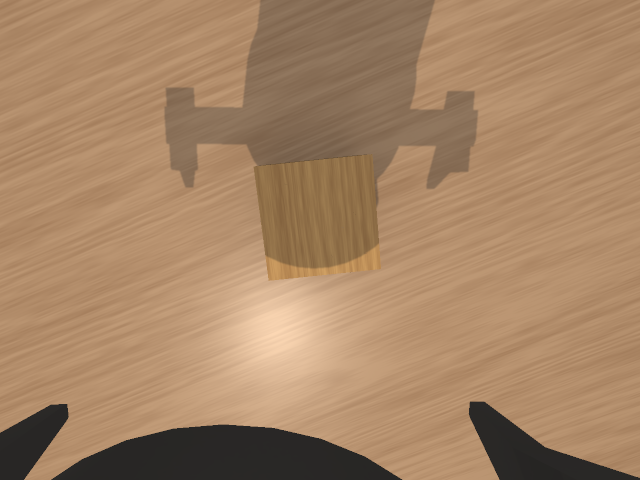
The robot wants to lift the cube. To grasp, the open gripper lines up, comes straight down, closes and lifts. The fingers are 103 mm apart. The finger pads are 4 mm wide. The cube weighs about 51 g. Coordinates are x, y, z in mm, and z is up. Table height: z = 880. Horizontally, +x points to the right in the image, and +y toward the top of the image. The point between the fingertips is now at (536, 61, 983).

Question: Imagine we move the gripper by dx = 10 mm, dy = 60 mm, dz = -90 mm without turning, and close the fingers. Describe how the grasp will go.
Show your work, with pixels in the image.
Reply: Open fingertips: (193, 165) and (424, 167)
Their height above the table: 12 mm
Way in: clear.
The fingers overlap it by 32 mm from their tips.
Width at the pads: 45 mm
Once gripped, the pads press on it head-on.
Weight: about 51 g
Center of mass: (318, 211), 21 mm horizontally from the middle of where it's gripped
The pads can hold that.
Answer: It's held firmly, and lifts cleanly.

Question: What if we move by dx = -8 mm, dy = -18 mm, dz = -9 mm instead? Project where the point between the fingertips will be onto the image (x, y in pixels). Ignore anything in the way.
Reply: (248, 446)

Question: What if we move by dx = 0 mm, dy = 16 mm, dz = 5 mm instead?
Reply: (267, 361)

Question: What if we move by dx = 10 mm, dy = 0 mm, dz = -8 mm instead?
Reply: (309, 391)

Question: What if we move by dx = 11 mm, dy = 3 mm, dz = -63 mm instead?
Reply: (311, 308)
